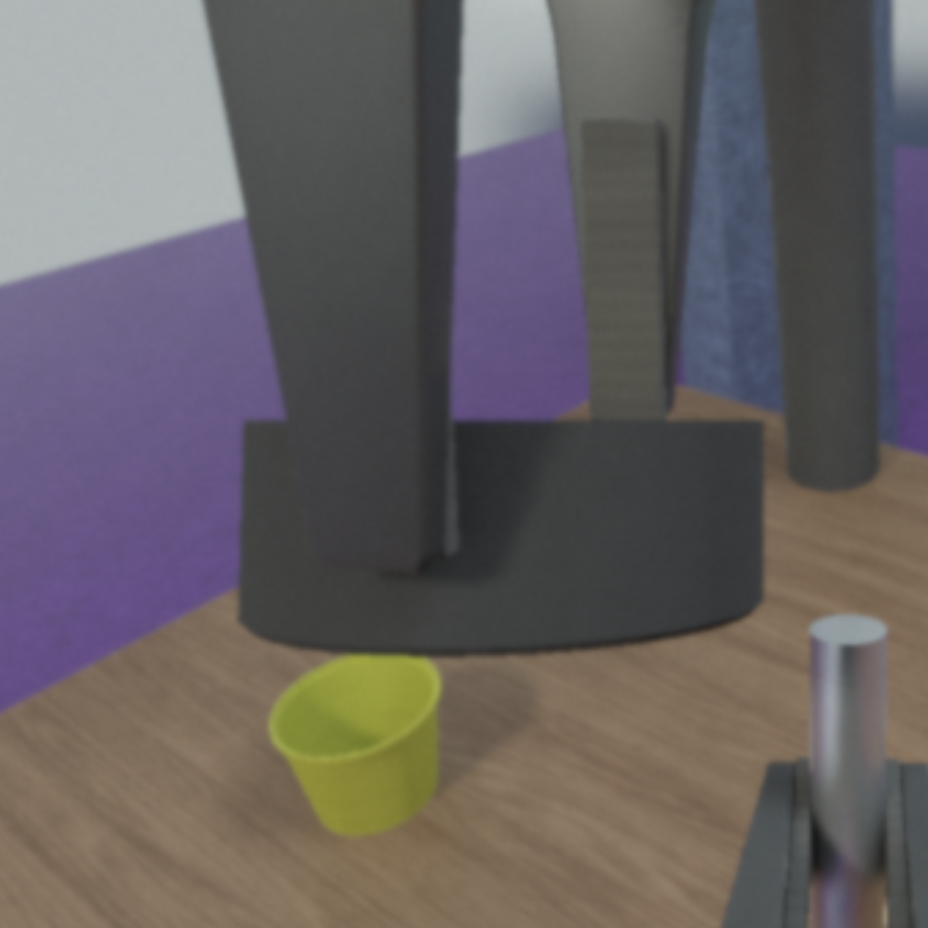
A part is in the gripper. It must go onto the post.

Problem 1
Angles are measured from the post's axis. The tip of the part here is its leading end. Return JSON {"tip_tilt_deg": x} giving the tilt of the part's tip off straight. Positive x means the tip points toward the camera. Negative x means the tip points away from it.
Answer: {"tip_tilt_deg": 11}
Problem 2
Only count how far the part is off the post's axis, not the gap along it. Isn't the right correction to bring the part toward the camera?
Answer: No
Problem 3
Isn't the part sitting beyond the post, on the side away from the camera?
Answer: No
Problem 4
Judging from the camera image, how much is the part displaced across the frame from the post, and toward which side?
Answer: 32.0 mm toward the left
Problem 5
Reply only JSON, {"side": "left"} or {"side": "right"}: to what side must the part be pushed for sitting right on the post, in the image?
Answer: {"side": "right"}
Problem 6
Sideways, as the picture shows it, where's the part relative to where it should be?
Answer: Too far left
